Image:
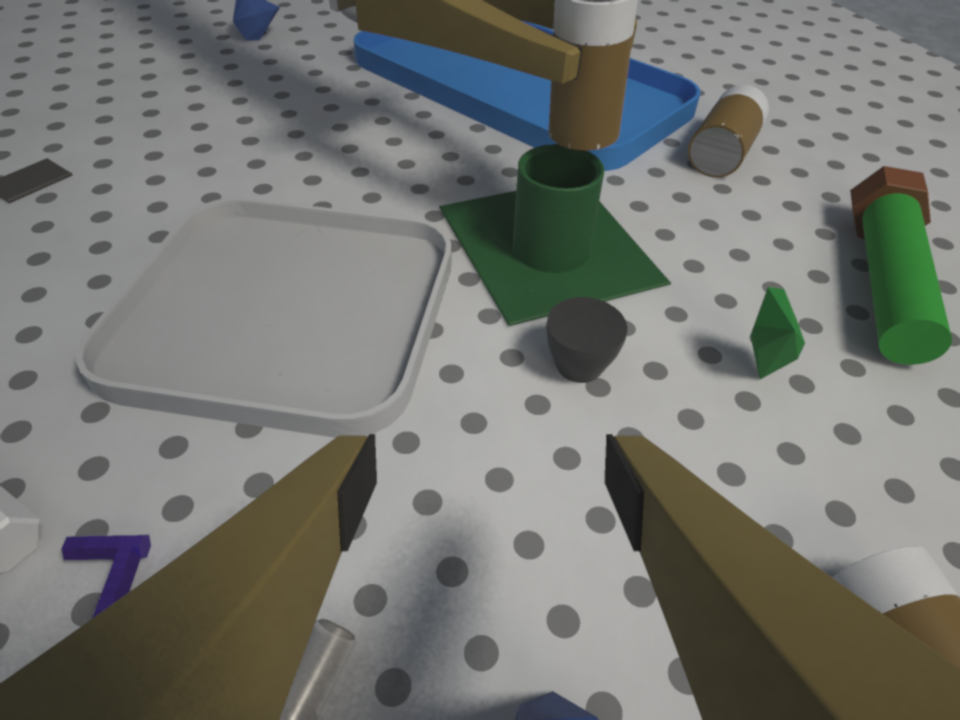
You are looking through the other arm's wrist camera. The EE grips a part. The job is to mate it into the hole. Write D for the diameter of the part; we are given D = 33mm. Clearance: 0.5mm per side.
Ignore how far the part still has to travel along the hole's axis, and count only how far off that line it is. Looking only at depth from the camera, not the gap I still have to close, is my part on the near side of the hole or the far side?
It's on the far side.
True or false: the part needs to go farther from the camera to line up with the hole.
False
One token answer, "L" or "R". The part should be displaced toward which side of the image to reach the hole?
L
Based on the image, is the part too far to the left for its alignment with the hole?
No
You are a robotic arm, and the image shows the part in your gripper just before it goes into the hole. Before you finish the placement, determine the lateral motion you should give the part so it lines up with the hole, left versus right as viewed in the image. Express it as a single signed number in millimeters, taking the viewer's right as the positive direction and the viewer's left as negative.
-8.3 mm
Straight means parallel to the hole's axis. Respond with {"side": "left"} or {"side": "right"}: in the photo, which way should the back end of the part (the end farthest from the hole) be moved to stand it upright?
{"side": "right"}
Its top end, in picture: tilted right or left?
left
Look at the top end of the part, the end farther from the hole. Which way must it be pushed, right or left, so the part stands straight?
Right
